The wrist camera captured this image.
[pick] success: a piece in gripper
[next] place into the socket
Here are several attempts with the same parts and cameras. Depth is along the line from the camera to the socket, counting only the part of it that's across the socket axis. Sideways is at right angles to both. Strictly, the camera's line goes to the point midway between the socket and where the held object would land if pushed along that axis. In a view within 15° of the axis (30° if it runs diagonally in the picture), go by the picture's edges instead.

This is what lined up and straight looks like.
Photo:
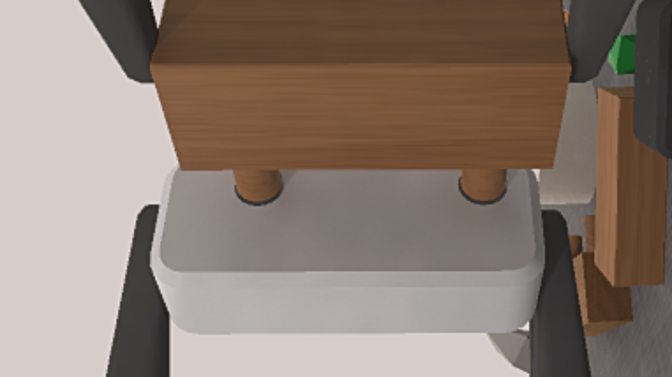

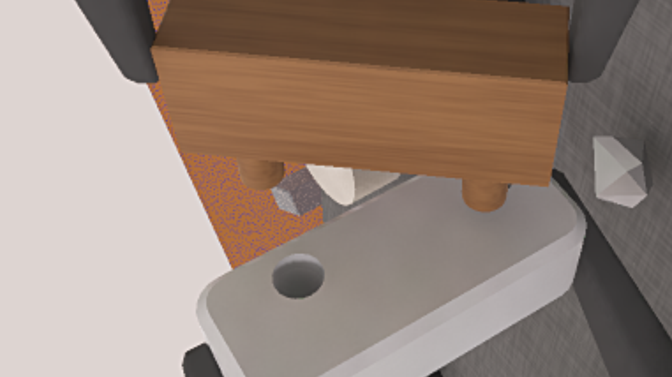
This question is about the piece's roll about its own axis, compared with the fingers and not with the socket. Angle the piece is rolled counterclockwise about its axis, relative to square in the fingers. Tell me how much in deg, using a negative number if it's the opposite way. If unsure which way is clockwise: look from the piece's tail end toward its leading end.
-7
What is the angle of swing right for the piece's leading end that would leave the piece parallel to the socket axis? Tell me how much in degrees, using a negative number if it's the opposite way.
0
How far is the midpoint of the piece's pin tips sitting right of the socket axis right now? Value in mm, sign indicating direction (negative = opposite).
-5
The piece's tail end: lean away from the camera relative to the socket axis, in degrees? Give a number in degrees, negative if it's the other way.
0
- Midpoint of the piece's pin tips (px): [372, 184]
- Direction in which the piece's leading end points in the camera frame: [-0.01, 0.62, 0.78]
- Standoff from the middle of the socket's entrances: 2 mm

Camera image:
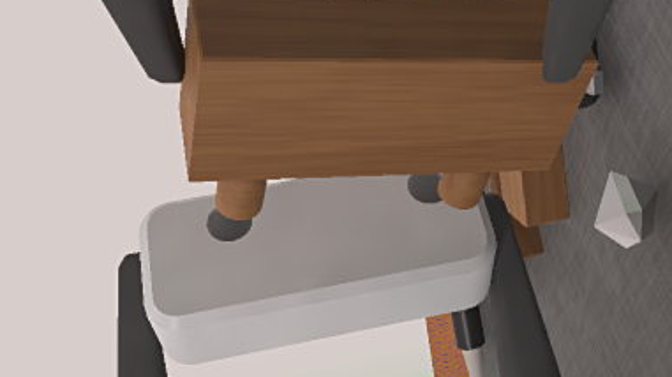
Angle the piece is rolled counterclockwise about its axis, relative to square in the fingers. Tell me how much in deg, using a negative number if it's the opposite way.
14
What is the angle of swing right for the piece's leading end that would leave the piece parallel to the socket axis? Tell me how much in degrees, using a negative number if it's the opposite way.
13
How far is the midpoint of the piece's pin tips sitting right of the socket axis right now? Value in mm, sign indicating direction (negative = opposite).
4
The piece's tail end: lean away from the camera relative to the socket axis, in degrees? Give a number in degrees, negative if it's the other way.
9
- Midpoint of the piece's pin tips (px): [352, 199]
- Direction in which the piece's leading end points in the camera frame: [-0.23, 0.69, 0.69]
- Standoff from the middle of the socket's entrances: 20 mm

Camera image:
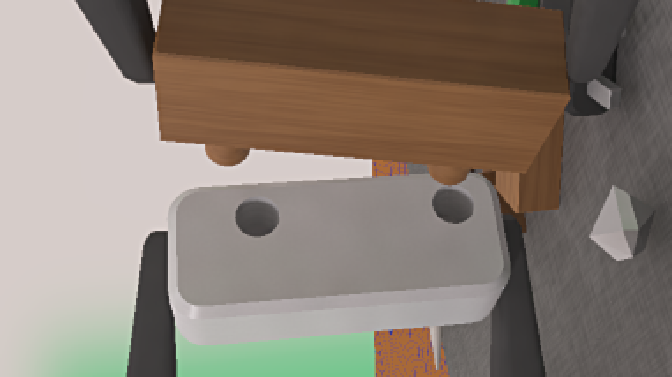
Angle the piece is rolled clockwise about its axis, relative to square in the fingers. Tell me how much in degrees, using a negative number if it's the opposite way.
1
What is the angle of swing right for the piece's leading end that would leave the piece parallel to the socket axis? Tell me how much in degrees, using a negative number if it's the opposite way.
3
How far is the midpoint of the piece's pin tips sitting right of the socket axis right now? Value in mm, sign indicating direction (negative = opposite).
-5
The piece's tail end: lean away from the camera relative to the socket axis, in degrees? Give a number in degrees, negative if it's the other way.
1
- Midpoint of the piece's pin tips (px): [339, 157]
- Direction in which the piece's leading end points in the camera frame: [-0.18, 0.48, 0.86]
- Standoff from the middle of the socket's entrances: 25 mm

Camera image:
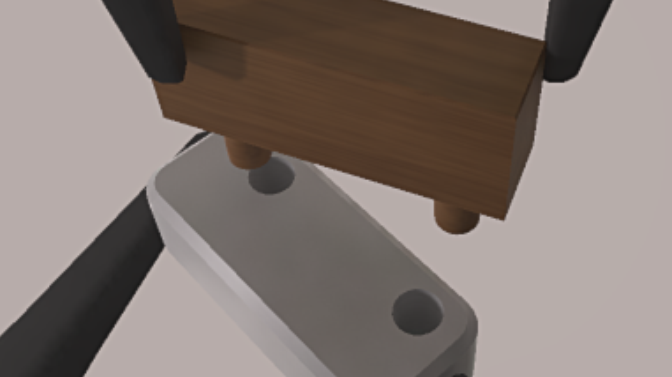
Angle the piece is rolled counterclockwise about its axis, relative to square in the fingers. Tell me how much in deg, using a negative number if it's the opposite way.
-21
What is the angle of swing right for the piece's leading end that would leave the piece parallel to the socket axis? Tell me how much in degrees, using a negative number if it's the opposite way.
0
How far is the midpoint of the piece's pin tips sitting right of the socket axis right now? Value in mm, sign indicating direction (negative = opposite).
3
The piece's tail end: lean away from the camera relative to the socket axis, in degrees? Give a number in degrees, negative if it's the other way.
0
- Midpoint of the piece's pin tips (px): [351, 184]
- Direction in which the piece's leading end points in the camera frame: [0.00, 0.62, 0.78]
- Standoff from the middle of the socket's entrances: 7 mm

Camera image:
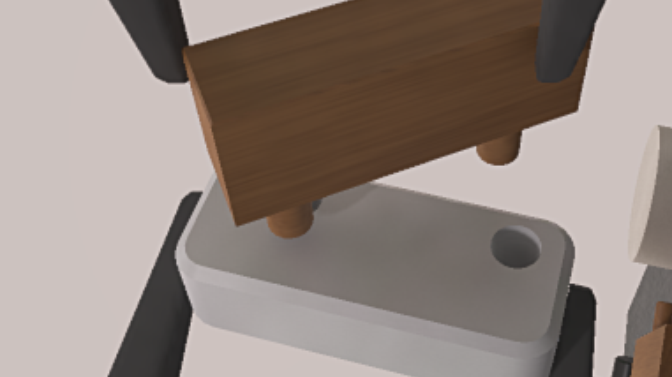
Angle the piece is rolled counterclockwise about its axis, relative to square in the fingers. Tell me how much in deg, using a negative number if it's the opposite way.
23
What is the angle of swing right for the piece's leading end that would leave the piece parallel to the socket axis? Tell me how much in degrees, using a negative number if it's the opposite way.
0
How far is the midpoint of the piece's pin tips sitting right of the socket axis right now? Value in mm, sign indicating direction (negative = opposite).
-1
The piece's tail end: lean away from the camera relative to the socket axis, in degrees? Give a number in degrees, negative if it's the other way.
0
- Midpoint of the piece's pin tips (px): [397, 184]
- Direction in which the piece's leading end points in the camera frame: [-0.01, 0.62, 0.78]
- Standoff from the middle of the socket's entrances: 2 mm

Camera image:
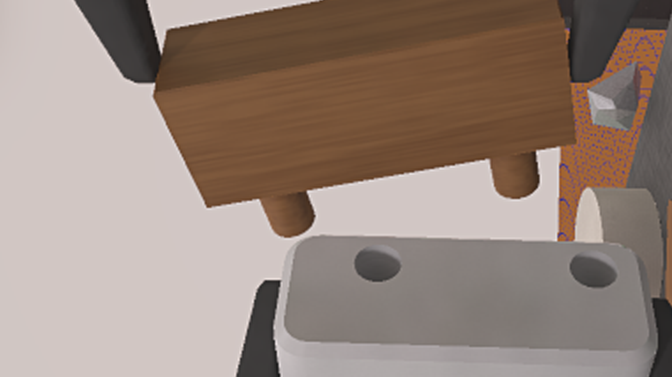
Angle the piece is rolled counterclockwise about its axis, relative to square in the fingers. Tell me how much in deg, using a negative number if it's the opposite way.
3
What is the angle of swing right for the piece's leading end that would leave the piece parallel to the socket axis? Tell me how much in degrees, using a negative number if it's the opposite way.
-11
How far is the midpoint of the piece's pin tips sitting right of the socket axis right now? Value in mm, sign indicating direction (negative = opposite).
-16
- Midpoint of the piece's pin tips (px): [404, 203]
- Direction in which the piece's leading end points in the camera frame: [0.18, 0.71, 0.68]
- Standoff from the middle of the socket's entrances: 16 mm

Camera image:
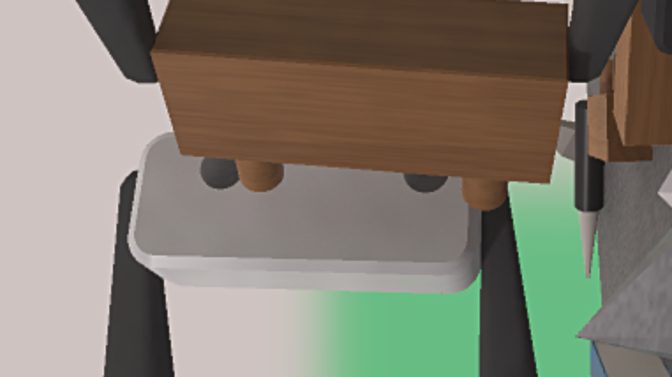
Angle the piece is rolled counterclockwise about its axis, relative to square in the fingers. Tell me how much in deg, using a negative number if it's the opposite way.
-6
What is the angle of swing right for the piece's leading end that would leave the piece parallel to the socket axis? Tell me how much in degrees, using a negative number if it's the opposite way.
13
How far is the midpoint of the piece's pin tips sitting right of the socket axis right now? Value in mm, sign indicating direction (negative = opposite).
7
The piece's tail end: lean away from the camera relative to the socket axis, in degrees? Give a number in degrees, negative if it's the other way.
14
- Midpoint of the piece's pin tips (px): [372, 184]
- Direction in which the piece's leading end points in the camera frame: [-0.01, 0.62, 0.78]
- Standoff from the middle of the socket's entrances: 12 mm
